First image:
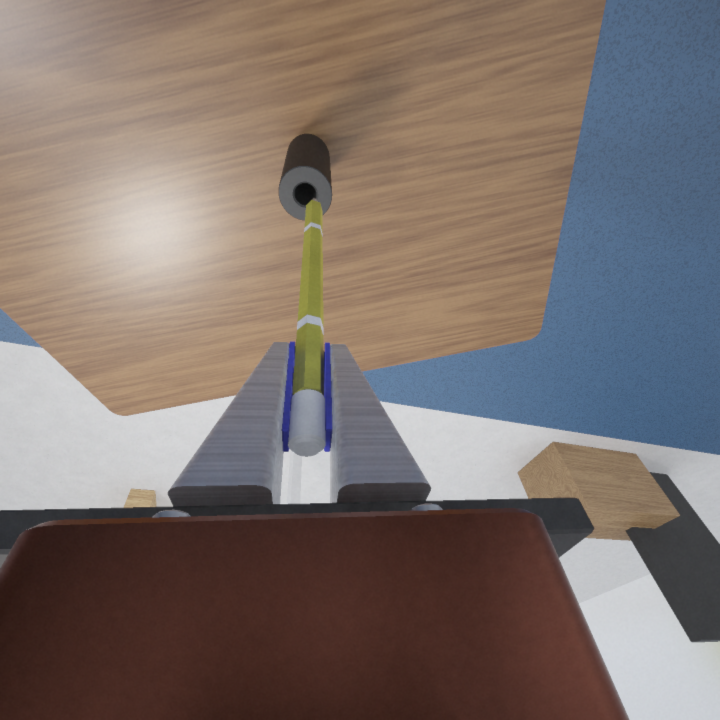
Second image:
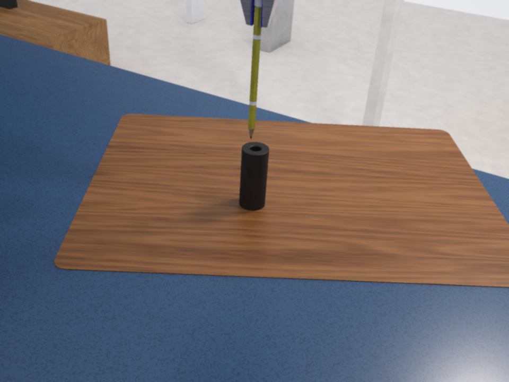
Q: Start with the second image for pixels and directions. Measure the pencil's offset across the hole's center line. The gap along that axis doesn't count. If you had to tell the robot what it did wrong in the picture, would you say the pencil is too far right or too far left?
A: I'd say it's too far left.

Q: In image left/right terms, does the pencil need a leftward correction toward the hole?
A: No

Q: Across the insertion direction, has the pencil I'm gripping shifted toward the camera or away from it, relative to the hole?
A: It has shifted toward the camera.

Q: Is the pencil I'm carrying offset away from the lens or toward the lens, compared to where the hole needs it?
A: It's offset toward the lens.
